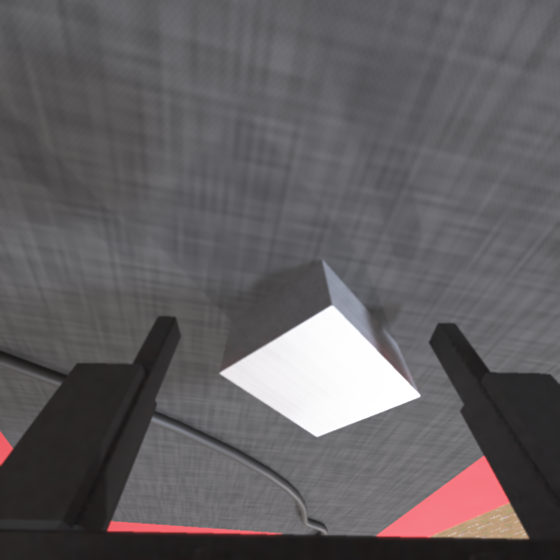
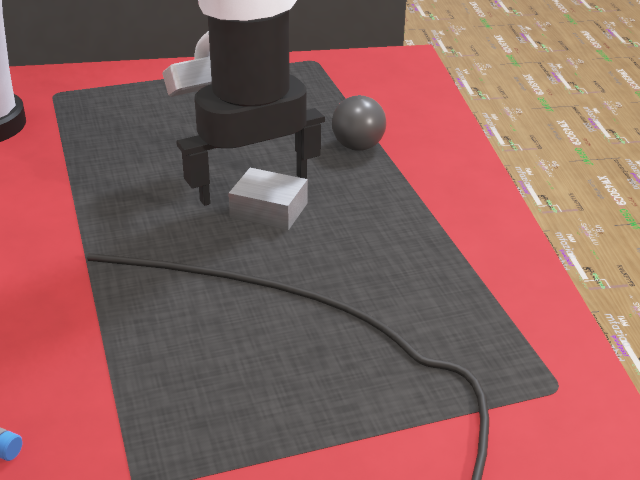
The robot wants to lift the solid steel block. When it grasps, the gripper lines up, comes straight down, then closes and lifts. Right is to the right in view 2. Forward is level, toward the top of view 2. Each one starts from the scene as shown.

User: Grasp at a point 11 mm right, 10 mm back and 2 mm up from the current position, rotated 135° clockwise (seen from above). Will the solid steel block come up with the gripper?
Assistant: Yes

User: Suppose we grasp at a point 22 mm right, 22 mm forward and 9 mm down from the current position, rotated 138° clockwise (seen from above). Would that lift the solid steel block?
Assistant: No

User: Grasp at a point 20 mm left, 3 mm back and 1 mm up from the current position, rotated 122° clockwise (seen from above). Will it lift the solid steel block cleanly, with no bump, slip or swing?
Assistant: No

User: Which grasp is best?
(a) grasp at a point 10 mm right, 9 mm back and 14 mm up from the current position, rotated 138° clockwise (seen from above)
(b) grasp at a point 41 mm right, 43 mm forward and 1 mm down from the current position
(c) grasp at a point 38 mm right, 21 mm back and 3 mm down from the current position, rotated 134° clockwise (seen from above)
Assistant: (c)

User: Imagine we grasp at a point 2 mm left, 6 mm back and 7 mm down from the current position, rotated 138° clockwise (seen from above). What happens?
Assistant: It's held firmly, and lifts cleanly.

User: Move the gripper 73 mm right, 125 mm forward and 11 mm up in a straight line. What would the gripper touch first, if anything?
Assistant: The ball

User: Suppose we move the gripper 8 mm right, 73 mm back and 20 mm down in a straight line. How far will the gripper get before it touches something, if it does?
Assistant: About 13 mm

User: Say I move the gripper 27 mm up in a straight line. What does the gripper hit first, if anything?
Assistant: Nothing

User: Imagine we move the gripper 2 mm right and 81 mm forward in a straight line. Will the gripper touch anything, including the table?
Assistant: No

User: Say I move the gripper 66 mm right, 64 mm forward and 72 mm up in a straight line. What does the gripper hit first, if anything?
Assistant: Nothing

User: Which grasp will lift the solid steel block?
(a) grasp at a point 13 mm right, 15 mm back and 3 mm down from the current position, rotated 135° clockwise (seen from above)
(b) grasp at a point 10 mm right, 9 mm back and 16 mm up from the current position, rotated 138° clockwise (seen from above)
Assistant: (a)

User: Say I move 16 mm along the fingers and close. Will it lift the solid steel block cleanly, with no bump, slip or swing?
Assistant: No
